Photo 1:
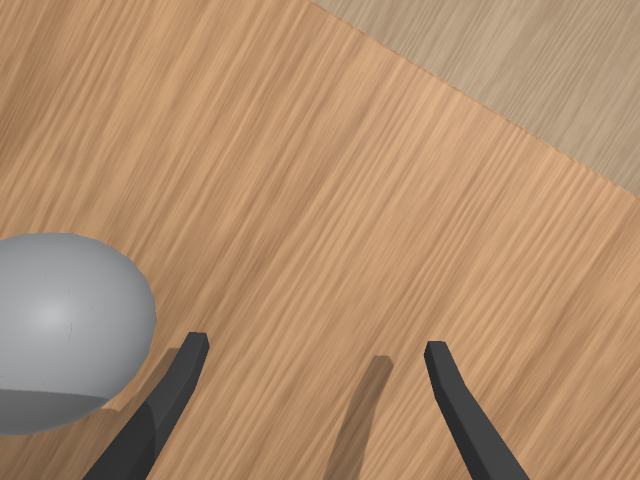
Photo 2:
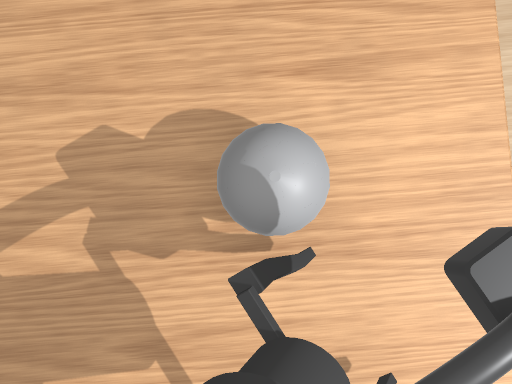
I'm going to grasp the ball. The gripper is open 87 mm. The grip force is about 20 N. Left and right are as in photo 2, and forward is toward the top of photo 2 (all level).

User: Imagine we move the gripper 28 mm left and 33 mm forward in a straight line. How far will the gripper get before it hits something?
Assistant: About 13 mm
